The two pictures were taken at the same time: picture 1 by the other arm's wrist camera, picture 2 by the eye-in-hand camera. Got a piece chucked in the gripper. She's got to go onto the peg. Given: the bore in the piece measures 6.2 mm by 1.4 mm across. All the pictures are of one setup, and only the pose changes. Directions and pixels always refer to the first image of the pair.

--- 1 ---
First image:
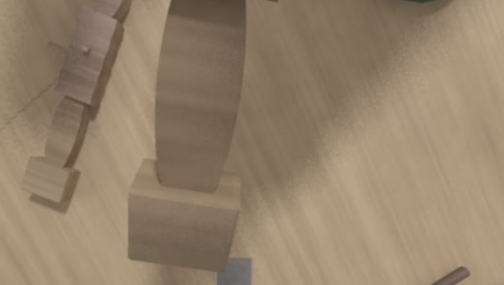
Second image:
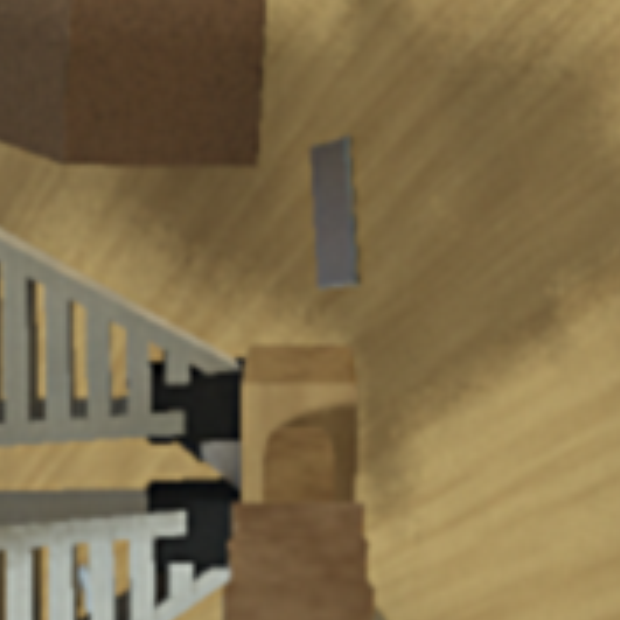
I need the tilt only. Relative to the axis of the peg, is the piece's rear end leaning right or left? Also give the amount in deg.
8.6° right
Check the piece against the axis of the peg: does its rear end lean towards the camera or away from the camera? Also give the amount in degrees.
16.4° towards
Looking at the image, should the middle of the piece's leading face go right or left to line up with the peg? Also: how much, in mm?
8.1 mm right
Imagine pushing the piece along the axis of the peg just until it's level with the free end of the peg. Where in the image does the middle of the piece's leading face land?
[182, 260]

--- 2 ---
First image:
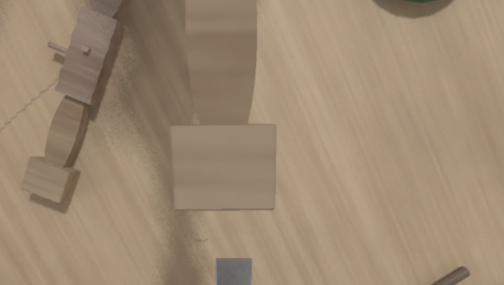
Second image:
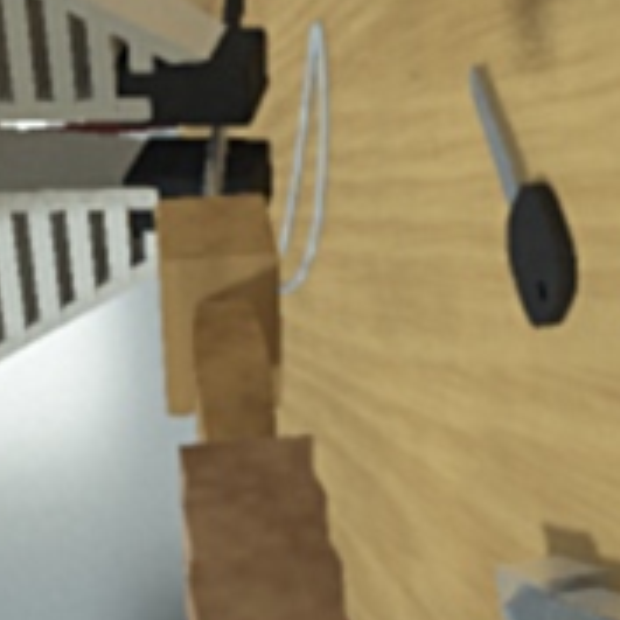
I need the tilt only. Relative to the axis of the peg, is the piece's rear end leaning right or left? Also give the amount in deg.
0.8° left
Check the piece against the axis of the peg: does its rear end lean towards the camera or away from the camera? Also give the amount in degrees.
6.6° away
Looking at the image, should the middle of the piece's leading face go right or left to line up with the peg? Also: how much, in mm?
1.2 mm right
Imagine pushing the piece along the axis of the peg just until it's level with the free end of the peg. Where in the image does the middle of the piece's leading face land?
[226, 256]

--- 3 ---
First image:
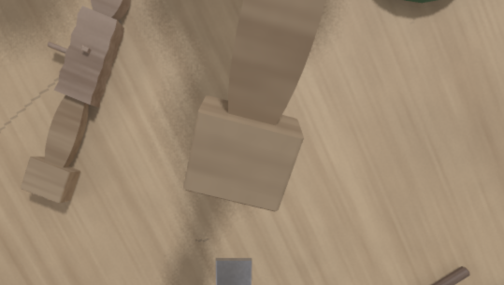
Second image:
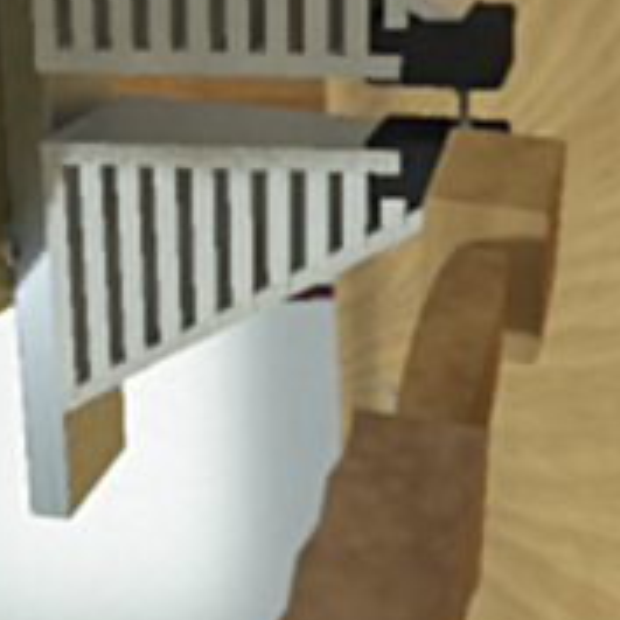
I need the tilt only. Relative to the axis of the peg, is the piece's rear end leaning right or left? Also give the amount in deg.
13.7° right
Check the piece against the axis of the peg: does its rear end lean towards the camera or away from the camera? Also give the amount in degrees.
10.4° towards
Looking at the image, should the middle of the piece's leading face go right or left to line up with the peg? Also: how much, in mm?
0.2 mm right
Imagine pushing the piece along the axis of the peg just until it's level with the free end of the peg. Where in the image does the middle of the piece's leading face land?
[232, 249]

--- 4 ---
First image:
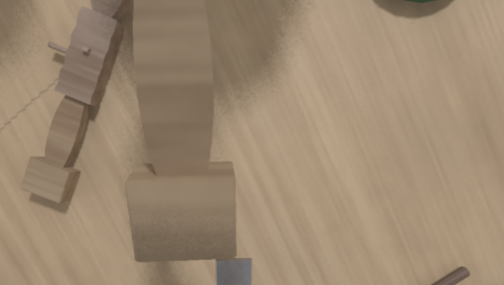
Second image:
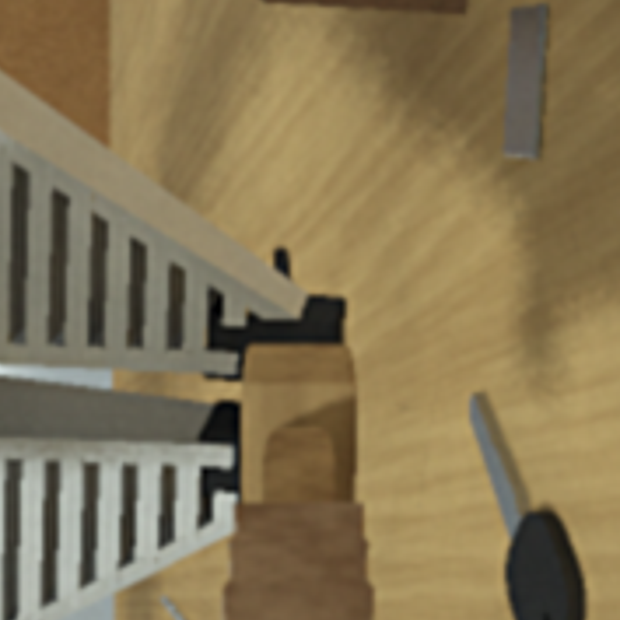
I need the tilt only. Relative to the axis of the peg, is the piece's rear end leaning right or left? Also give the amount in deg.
0.9° left
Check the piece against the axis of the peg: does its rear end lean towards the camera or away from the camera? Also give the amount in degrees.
2.4° towards
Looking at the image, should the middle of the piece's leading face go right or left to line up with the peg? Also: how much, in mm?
7.1 mm right
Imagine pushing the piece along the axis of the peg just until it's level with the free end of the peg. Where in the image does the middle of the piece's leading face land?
[188, 262]

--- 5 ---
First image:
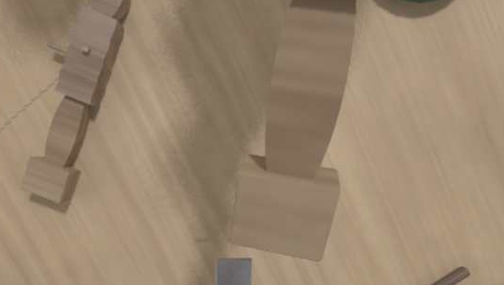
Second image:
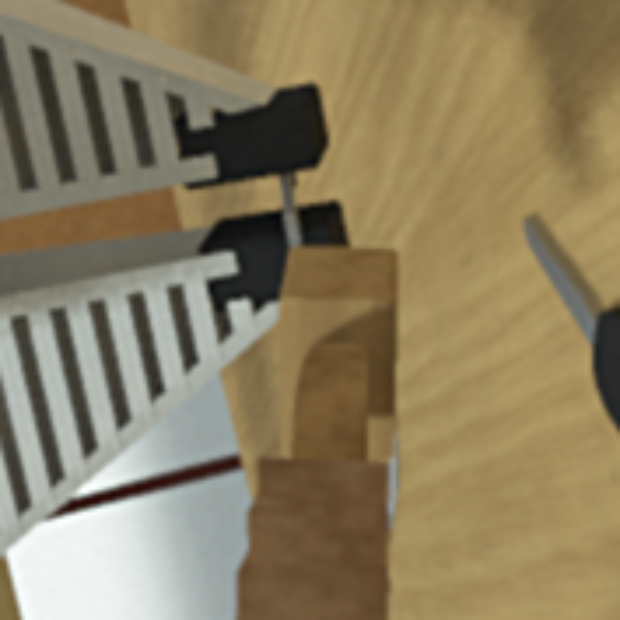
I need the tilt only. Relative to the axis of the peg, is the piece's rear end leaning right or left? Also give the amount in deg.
7.0° right
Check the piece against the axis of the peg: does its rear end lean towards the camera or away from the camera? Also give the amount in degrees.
6.6° towards
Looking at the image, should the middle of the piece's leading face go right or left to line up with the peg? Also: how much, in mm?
6.9 mm left
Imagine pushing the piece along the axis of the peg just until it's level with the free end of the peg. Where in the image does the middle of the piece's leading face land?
[276, 251]

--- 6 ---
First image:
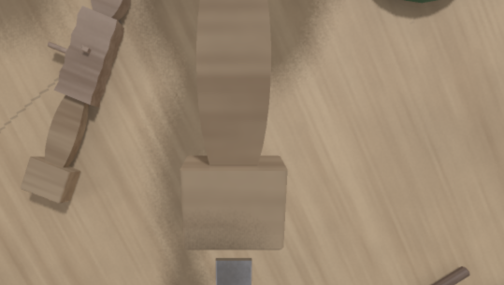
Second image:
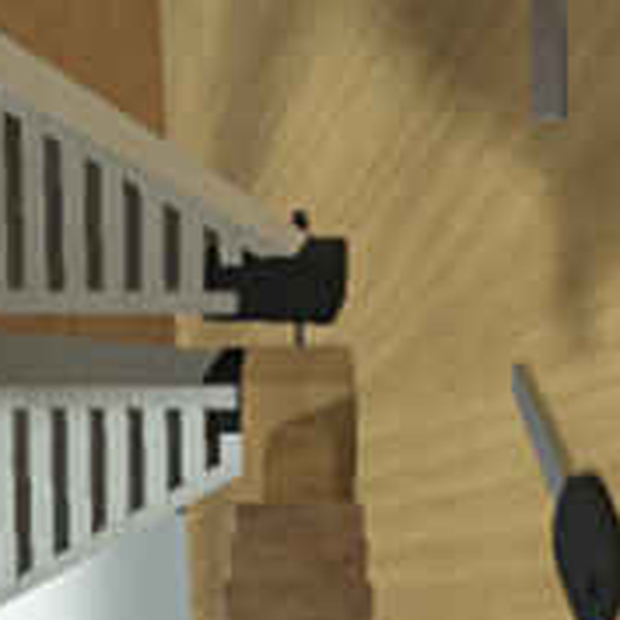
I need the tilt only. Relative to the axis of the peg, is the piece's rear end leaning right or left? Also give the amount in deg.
0.0°
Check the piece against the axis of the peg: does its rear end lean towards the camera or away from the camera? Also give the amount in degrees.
0.0°
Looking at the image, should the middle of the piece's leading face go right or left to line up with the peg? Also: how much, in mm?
0.0 mm
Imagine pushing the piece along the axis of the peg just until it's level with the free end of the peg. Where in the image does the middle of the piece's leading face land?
[233, 259]
